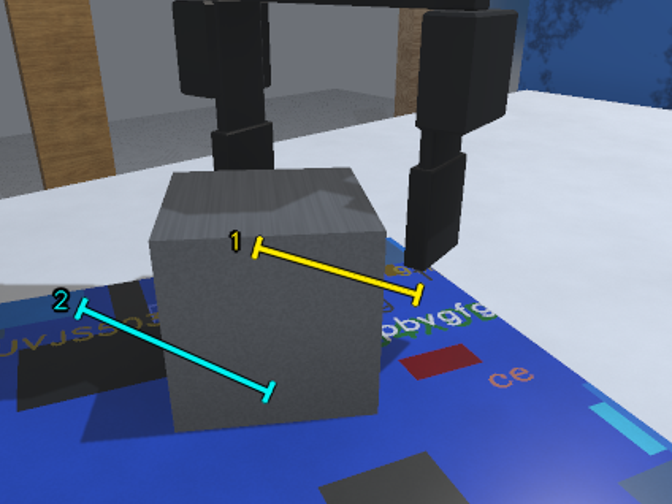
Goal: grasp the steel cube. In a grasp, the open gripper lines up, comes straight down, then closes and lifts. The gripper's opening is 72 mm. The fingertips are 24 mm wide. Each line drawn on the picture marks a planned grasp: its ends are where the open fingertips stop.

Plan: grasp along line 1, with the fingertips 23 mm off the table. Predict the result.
It slips out as the fingers close.
